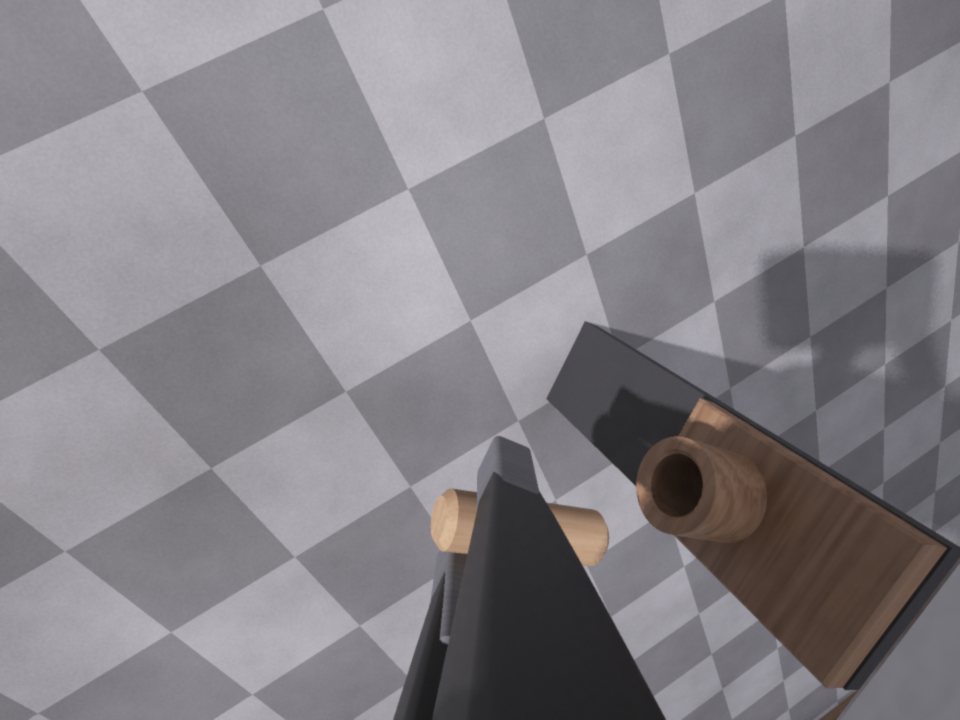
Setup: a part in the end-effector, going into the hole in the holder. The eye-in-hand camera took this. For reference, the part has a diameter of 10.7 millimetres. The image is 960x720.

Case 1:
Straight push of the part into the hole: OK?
Not yet. Swing the part's back end 7 degrees toward the viewer, pivoting on its tip. Move the part 1.33 cm toward the top of the picture and 0.37 cm toward the viewer. Then push it straight in.
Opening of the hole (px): (673, 484)
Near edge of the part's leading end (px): (609, 541)
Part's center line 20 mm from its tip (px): (508, 526)
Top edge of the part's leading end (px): (599, 518)
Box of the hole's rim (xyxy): [648, 453, 700, 516]
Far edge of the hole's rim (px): (648, 481)
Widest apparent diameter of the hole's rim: 64 px
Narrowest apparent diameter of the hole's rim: 51 px
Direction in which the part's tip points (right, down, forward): [0.90, 0.23, 0.37]
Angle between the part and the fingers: 73 degrees
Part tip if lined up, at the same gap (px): (618, 472)
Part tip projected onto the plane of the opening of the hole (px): (652, 545)
